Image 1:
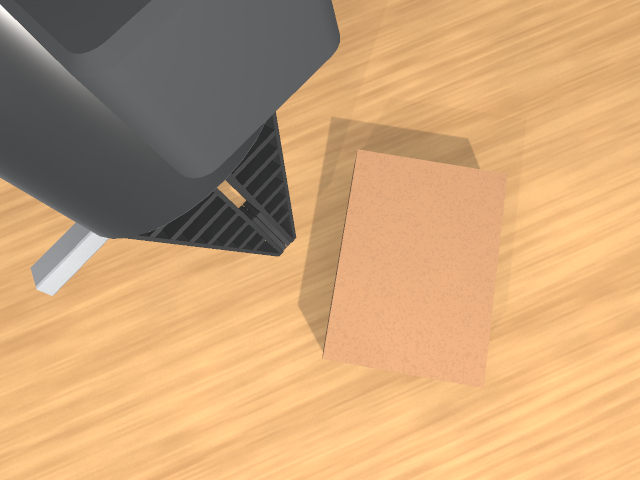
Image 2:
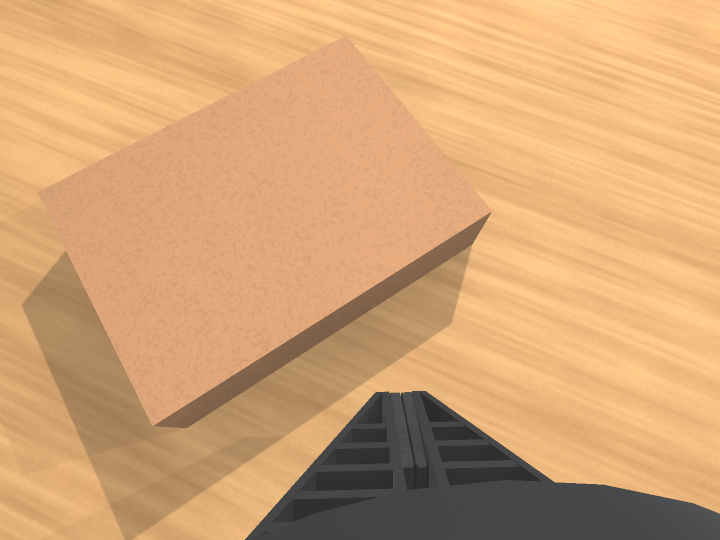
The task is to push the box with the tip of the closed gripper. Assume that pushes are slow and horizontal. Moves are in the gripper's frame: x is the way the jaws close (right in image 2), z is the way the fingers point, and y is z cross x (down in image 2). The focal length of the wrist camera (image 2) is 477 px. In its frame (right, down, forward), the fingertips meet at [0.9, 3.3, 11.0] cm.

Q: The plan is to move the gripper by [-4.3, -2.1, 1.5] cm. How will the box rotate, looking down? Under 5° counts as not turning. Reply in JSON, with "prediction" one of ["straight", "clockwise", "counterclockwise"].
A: {"prediction": "clockwise"}

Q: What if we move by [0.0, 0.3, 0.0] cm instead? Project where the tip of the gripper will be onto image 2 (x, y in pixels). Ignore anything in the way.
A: [402, 426]
